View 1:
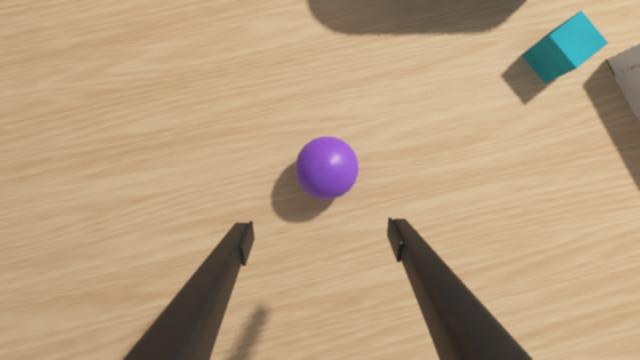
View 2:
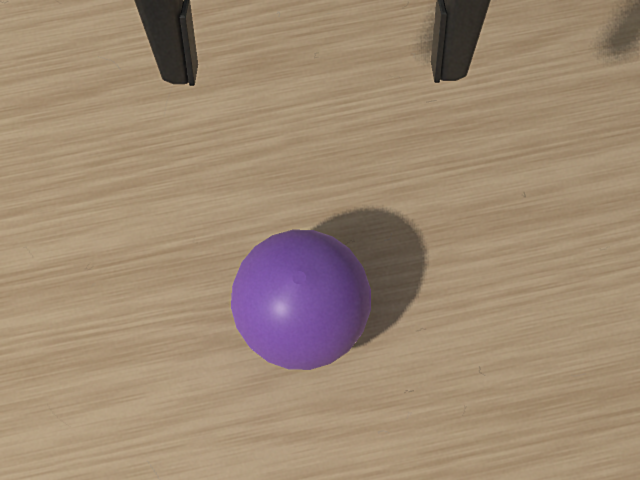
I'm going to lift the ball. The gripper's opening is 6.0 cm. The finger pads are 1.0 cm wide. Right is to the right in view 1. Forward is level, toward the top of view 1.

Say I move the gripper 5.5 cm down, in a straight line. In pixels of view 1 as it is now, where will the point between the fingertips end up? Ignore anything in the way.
(320, 217)

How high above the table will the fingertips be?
5.5 cm

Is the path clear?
Yes.
